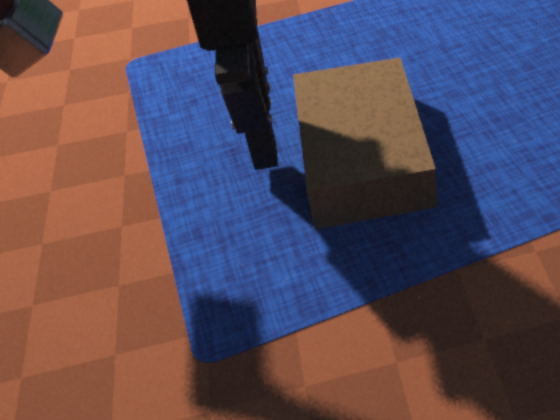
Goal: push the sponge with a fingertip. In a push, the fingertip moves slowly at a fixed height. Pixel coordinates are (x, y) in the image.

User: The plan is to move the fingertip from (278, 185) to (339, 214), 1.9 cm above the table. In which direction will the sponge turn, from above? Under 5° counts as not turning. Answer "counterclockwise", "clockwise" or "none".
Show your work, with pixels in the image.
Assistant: In the image, it goes mostly right.
The center of mass is at (360, 136). Projected to the push's height, it's at (360, 130).
The push's line passes below the center of mass.
Pushing right, below the center of mass, turns it counterclockwise.
Answer: counterclockwise
